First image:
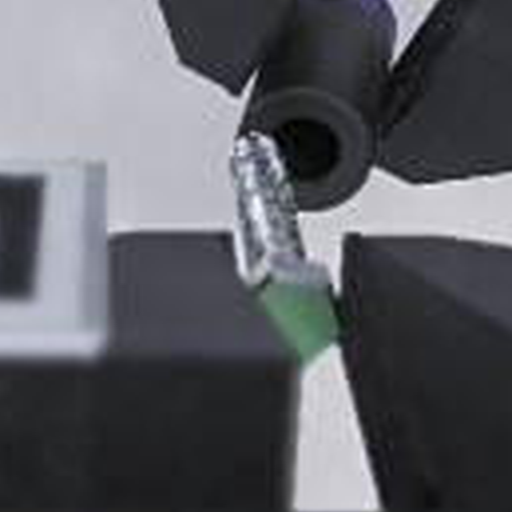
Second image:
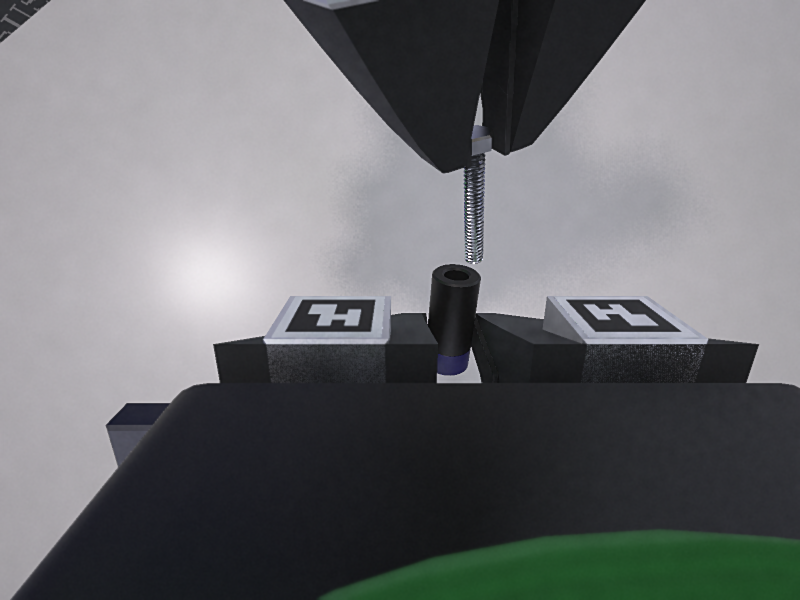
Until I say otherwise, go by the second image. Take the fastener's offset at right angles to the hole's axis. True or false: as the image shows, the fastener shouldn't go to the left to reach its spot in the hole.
False
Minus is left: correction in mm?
-3.2 mm
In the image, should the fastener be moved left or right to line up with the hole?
Left
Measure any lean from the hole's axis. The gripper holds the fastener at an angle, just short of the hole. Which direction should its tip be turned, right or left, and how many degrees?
Left, 6 degrees
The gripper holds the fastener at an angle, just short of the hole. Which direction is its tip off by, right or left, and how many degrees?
Right, 6 degrees
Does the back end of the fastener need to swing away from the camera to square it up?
Yes
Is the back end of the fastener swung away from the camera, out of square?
No
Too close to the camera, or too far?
Too far.
